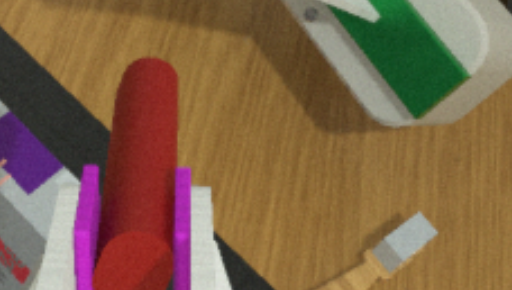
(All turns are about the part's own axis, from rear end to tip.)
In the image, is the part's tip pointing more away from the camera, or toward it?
Away

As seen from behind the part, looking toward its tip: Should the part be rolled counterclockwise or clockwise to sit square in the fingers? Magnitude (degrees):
20 degrees counterclockwise
